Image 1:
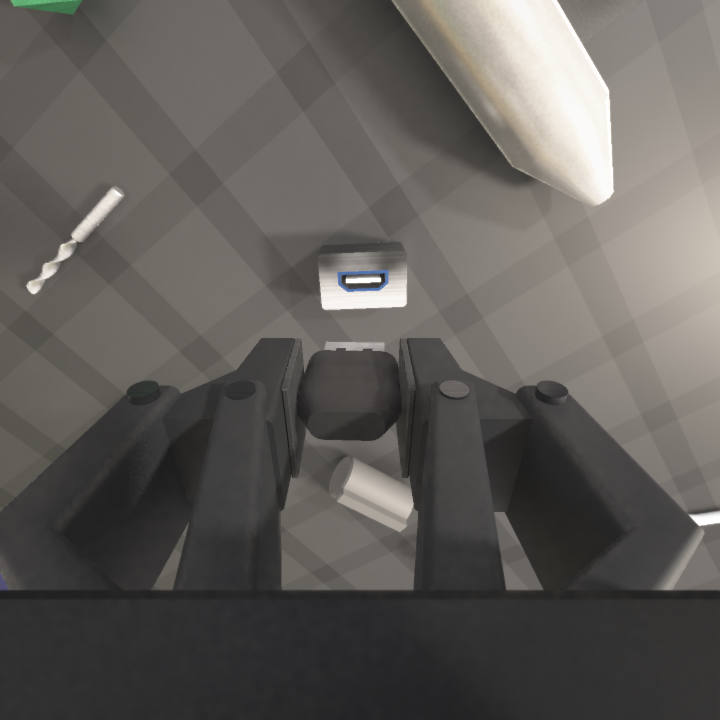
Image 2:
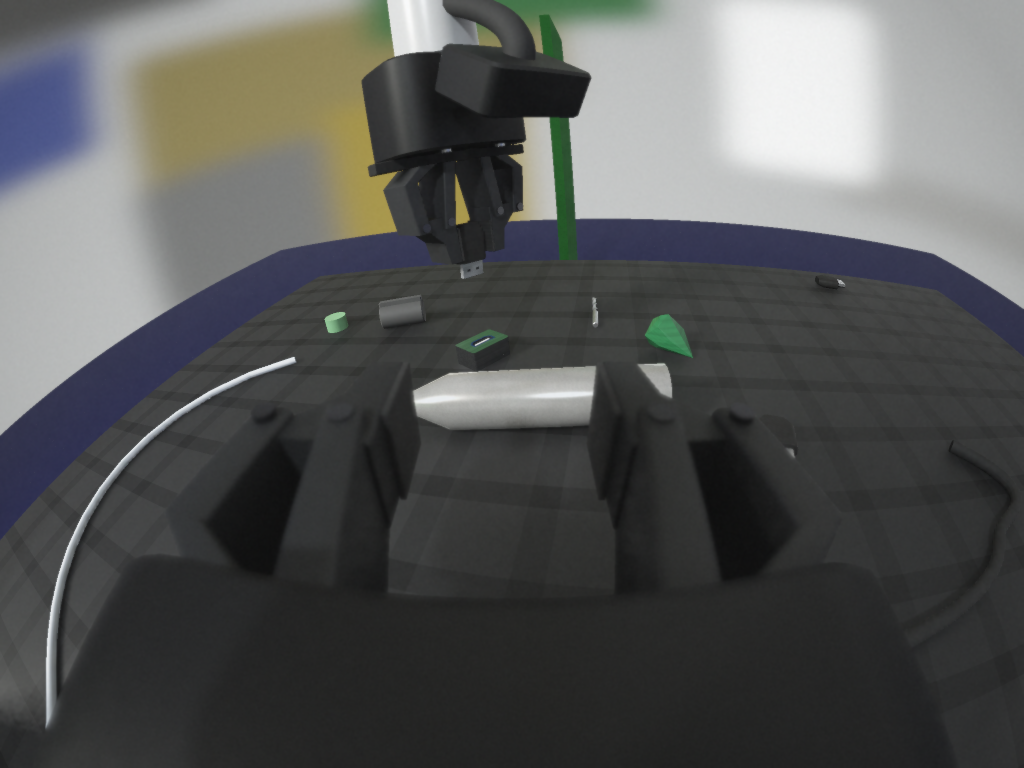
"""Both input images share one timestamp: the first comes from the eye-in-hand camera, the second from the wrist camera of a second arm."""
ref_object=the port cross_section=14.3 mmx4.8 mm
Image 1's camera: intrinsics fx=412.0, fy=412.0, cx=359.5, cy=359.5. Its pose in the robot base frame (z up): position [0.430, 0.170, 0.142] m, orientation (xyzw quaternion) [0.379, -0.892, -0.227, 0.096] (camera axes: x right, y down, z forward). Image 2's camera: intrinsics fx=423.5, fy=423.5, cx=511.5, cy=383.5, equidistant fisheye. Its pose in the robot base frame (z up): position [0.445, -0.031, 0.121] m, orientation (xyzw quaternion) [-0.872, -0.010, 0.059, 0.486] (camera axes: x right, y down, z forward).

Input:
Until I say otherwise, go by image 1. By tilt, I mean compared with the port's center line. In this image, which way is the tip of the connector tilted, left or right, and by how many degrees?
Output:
Right, 2 degrees

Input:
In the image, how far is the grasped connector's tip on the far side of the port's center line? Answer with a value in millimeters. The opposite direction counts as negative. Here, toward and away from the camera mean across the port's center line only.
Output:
4.5

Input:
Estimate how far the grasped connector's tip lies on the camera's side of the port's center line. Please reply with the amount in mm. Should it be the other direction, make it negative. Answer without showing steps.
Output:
-4.5

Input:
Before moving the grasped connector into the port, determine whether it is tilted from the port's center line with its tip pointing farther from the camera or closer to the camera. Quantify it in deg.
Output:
1° farther

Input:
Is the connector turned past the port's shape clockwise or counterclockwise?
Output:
clockwise

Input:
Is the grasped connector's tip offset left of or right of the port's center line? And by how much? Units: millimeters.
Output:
2.1 mm left

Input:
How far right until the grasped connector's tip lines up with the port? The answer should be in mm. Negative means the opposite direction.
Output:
2.1
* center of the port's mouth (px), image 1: (363, 281)
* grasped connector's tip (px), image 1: (355, 350)
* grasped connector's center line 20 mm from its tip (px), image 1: (350, 393)
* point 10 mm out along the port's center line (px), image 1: (363, 291)
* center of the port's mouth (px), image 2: (481, 340)
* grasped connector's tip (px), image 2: (471, 275)
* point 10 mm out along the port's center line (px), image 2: (479, 325)
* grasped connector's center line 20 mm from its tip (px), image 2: (468, 242)
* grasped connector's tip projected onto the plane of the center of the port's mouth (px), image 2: (480, 337)
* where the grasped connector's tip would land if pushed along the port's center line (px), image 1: (356, 294)
